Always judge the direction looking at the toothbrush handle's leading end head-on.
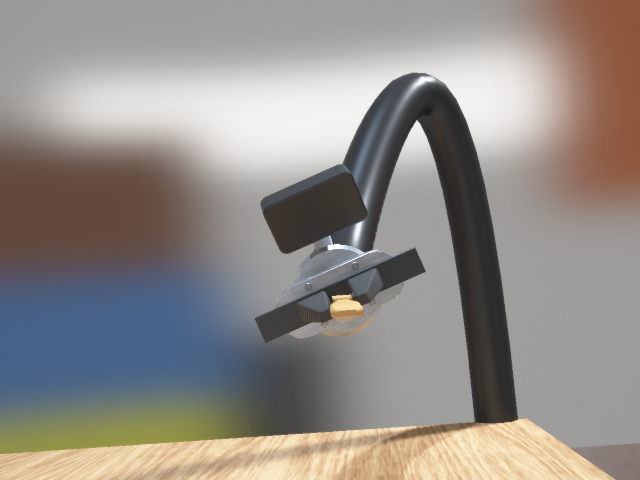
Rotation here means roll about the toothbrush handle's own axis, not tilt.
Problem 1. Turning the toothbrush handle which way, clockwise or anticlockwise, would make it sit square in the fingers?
anticlockwise
